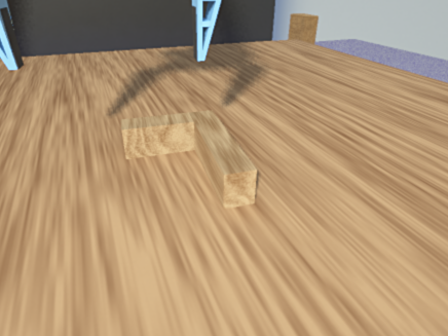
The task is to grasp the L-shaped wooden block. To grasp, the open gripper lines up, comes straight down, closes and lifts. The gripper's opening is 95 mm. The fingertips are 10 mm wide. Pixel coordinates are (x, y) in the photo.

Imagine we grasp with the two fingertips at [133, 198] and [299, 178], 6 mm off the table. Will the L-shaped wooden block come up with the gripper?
Yes.
